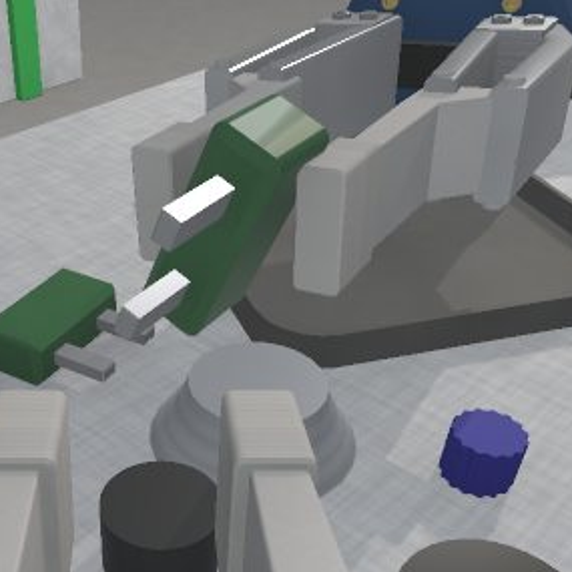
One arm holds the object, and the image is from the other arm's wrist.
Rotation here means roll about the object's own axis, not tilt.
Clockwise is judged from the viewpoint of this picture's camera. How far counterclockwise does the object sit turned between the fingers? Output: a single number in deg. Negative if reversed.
-28

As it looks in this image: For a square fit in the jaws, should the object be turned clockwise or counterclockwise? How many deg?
Counterclockwise, 28°
